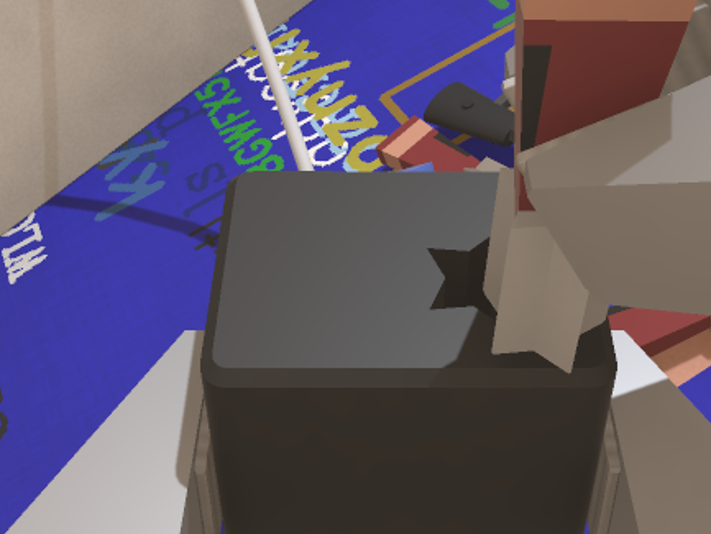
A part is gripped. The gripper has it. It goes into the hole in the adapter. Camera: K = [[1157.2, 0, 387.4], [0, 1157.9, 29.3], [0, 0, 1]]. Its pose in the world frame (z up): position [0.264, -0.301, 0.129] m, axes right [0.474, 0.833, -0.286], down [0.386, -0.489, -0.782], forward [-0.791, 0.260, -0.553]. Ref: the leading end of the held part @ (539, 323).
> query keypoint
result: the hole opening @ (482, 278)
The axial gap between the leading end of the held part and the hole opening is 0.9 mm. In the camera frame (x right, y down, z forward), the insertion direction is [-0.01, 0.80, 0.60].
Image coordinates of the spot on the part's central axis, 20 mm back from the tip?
(574, 141)

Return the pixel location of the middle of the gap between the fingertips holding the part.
(543, 179)

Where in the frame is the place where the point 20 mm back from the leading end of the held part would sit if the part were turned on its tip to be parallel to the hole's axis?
(563, 141)

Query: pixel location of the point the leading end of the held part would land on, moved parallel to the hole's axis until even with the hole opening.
(538, 330)

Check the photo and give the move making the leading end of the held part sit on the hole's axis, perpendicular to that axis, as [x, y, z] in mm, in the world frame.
[-6.8, -0.7, 1.4]

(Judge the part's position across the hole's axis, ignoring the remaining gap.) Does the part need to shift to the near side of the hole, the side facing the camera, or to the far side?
far

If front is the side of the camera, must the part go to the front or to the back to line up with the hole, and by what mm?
To the back, 4.8 mm.

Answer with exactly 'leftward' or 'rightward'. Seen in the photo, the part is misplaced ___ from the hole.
rightward

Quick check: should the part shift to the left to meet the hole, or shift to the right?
It should shift to the left.

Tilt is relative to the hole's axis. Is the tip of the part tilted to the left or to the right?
The tip is tilted to the left.

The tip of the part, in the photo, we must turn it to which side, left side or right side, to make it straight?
right

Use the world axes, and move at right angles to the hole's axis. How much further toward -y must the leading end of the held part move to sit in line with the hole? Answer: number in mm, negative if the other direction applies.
0.7

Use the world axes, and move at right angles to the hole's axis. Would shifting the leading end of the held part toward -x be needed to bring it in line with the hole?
yes

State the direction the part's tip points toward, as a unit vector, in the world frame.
[-0.19, -0.27, -0.94]
